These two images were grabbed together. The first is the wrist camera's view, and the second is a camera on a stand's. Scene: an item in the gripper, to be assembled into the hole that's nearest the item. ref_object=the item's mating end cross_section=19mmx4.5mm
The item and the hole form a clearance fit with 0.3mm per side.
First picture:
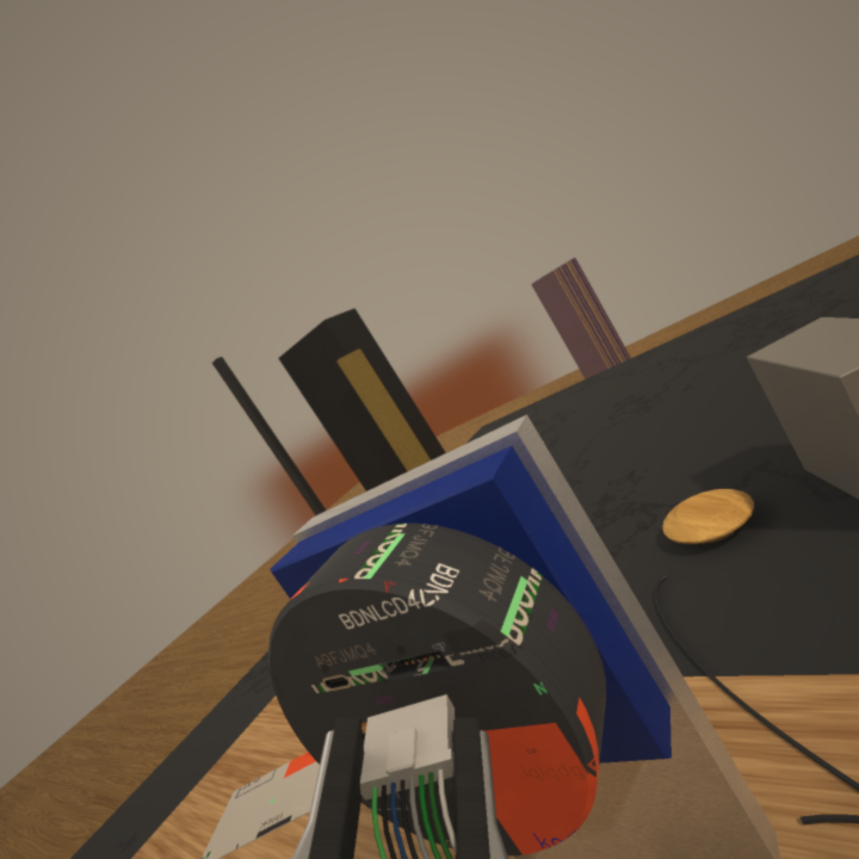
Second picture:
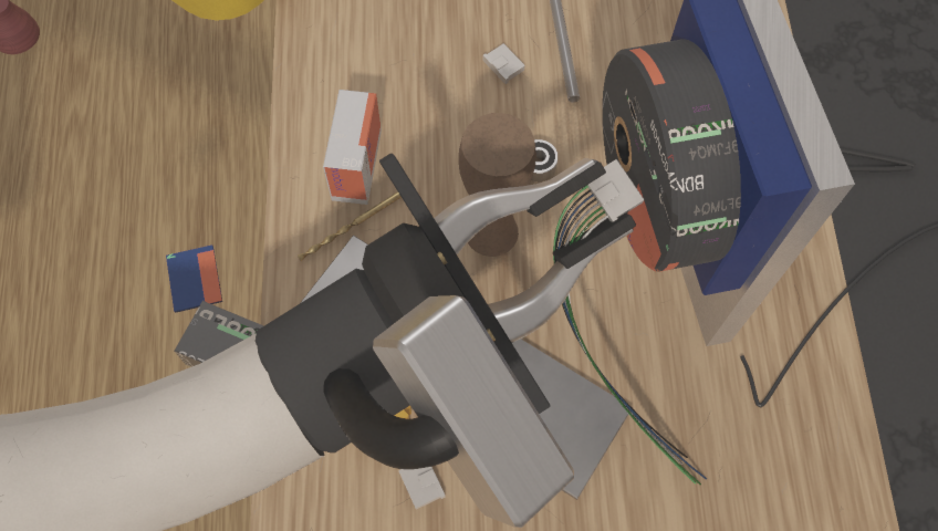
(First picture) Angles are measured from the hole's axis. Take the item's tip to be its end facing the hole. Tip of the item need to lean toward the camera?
Yes
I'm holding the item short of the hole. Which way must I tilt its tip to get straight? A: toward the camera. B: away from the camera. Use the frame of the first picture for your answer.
A
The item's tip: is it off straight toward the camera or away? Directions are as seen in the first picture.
Away, by 8°.
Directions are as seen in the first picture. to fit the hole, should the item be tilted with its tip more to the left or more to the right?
right
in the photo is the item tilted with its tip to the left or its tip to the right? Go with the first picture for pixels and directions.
left
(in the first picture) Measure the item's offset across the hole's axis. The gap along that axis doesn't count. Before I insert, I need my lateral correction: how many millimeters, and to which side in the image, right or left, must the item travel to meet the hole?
4.1 mm, left
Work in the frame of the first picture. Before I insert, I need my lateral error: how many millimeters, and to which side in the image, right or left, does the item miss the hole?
4.1 mm, right
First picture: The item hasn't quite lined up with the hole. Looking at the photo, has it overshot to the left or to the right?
It has overshot to the right.
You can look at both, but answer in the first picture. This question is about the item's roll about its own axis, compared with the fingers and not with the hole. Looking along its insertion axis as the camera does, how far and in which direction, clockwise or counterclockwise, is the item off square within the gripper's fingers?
It's 22° counterclockwise off square in the fingers.
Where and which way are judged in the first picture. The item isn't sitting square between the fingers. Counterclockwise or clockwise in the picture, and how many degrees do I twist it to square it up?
Clockwise, 22°
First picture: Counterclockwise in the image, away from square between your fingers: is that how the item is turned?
Yes
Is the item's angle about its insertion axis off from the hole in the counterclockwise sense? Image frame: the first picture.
No.
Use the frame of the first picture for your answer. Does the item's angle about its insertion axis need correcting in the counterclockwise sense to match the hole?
Yes.
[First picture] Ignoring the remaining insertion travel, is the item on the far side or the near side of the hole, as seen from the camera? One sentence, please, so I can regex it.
It is on the far side.
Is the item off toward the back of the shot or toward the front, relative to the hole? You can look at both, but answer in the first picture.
Toward the back
